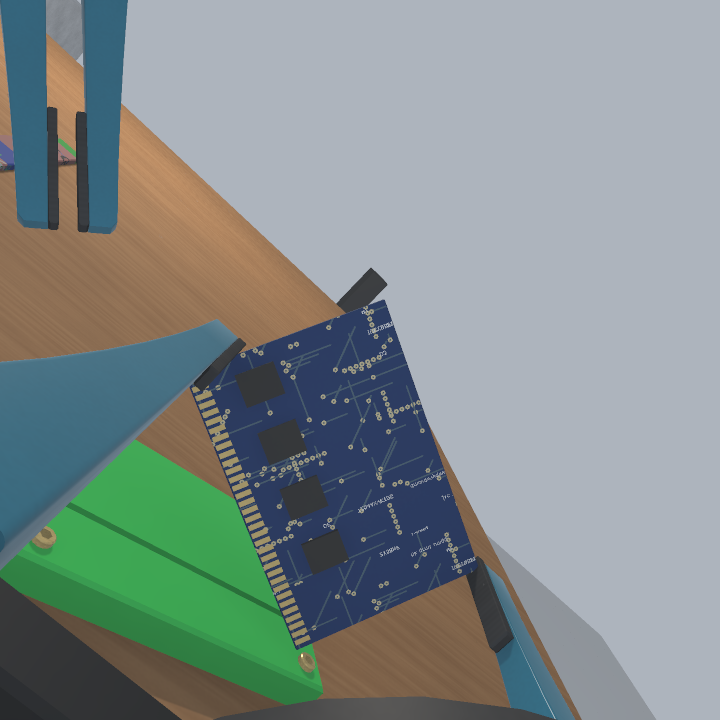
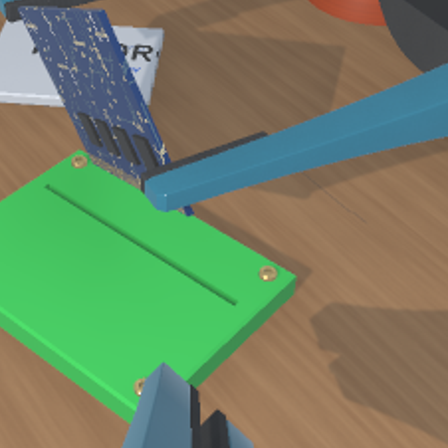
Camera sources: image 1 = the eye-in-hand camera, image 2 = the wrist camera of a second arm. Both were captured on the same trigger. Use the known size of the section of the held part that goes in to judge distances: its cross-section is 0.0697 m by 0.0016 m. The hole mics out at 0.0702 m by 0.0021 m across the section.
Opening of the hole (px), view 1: [187, 565]
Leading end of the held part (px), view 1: [242, 516]
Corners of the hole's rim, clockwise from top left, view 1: [56, 495], [292, 617], [293, 623], [55, 501]
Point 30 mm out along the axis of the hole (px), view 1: [274, 478]
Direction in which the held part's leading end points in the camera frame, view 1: [-0.92, 0.36, -0.14]
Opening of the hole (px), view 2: [135, 240]
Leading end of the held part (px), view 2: [136, 185]
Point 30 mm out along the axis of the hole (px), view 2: [131, 153]
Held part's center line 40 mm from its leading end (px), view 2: [68, 39]
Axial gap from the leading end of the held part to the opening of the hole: 18.6 mm
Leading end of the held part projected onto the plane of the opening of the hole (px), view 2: [138, 237]
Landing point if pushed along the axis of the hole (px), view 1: [188, 570]
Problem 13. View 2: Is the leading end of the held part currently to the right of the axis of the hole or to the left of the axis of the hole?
Right
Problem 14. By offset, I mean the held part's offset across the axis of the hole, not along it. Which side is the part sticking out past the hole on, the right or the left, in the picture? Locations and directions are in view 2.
right
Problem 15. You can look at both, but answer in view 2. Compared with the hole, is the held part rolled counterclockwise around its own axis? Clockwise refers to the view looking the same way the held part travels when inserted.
No
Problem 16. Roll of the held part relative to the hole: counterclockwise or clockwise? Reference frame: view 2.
Clockwise
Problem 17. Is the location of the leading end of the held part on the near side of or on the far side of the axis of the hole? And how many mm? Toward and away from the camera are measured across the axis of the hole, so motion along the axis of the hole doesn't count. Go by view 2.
Far side, 1.1 mm
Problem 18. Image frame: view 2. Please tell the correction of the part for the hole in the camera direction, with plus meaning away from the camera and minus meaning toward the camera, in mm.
-1.1 mm
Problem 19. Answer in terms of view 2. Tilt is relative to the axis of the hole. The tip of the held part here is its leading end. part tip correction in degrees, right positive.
-21
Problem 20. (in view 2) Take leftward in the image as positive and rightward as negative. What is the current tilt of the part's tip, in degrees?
-21°
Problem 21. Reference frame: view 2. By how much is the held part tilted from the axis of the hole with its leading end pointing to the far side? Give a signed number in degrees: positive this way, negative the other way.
-20
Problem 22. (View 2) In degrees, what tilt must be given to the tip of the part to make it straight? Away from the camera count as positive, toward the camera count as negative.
+20°
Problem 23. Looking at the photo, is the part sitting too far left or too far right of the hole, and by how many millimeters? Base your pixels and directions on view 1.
Too far right, 0.8 mm
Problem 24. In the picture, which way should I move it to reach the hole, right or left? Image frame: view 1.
left
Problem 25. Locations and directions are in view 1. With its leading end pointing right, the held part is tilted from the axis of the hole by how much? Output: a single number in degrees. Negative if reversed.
-24
